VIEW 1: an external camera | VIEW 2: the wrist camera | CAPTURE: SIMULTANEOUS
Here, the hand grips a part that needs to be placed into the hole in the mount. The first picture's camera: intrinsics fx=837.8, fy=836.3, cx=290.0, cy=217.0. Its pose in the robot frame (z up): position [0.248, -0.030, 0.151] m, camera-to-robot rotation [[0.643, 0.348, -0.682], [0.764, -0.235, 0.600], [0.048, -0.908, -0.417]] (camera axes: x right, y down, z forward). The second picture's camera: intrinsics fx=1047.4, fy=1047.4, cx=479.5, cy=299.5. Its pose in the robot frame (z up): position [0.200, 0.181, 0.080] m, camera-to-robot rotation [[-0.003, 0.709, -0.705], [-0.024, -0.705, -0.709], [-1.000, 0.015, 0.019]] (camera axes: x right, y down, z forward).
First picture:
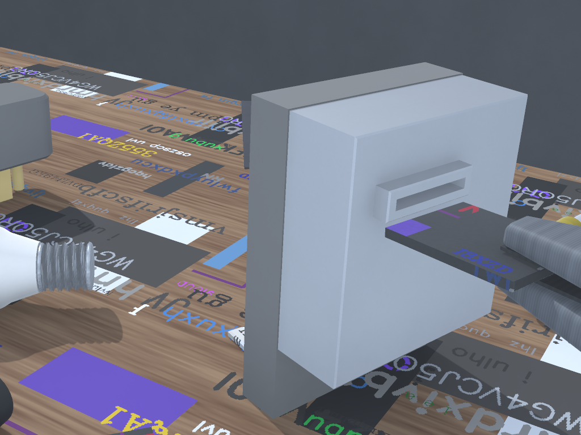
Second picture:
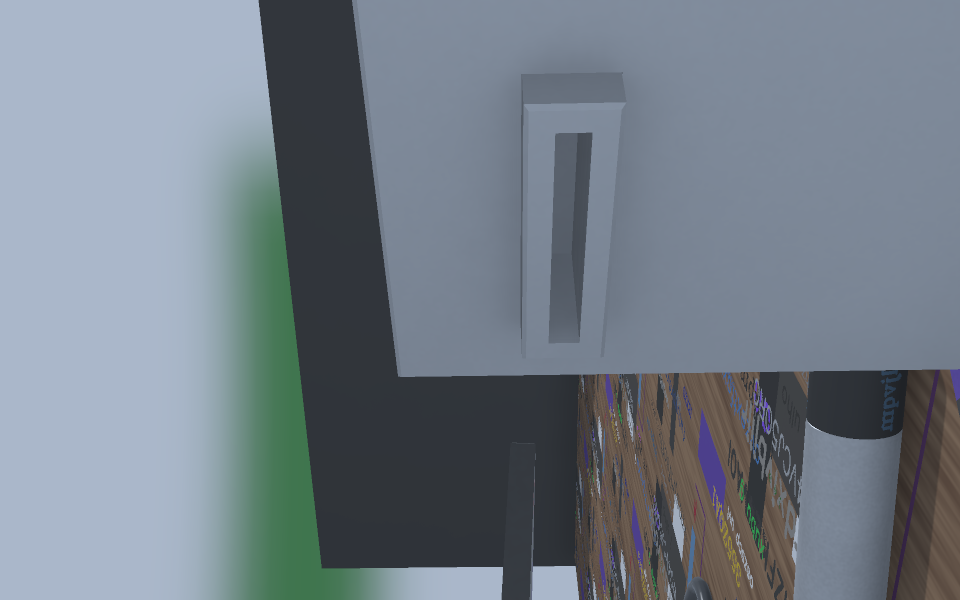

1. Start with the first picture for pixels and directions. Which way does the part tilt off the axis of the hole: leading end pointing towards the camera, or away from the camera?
away

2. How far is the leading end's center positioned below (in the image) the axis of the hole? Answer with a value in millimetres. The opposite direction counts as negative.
+6

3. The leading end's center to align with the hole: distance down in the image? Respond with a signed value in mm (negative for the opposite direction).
-6

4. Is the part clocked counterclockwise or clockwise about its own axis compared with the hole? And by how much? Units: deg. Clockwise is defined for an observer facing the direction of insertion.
0 degrees

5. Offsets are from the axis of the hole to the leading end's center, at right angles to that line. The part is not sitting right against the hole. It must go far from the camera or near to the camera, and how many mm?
Far from the camera, by 20 mm.

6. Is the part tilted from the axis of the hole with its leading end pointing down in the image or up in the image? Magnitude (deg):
down, 3 degrees

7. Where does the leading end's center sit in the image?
(424, 218)

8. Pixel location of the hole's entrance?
(431, 193)

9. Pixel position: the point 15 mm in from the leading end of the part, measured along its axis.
(481, 240)

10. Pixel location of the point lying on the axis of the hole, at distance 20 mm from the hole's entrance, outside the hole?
(499, 223)

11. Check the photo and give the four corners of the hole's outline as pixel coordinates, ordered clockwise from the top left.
(396, 199), (465, 177), (464, 188), (395, 211)

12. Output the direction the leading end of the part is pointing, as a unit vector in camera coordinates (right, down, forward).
[-0.63, -0.29, 0.72]

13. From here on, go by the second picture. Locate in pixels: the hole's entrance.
(568, 248)

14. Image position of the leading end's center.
(522, 518)

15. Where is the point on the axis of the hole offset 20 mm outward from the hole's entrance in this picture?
(583, 427)

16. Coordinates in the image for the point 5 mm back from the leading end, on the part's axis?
(520, 567)

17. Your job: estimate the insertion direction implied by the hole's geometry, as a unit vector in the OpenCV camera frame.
[0.00, -0.71, 0.70]

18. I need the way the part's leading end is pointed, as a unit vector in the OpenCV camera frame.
[0.07, -0.72, 0.69]

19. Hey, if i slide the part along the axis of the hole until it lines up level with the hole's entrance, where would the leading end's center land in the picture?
(518, 394)

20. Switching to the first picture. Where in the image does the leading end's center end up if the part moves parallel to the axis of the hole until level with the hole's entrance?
(374, 195)

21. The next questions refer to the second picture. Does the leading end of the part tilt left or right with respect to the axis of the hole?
right
